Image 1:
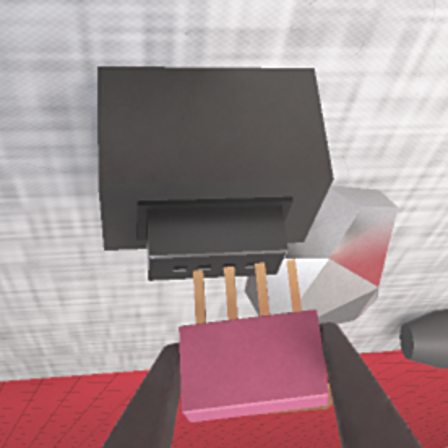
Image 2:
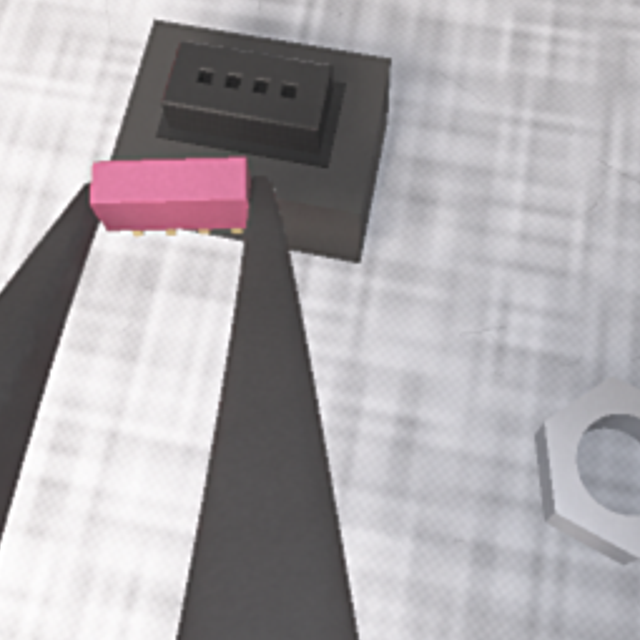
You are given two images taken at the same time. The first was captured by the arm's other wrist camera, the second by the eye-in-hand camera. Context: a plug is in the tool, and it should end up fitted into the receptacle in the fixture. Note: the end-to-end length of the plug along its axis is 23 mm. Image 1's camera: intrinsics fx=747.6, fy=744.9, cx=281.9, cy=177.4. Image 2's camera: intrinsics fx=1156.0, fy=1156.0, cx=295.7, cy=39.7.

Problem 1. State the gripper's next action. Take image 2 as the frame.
Tilt the plug's rear end 2 deg to the far side, pivoting on its leading end. Twist it 13 deg clockwise, as seen from its rear end. Shift the plug 15.4 mm right and 29.1 mm to the far side. Then guide it straight in.
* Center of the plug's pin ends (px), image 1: (244, 267)
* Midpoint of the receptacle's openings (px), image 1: (216, 267)
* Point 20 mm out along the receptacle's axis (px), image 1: (224, 361)
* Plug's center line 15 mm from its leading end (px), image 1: (252, 356)
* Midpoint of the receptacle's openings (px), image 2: (246, 83)
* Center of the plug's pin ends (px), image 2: (188, 230)
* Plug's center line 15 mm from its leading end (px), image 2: (175, 198)
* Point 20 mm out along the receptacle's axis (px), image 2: (236, 27)
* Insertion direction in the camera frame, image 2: [0.05, 0.48, 0.87]
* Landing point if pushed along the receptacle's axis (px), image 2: (199, 258)
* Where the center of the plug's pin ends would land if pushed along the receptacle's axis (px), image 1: (237, 193)
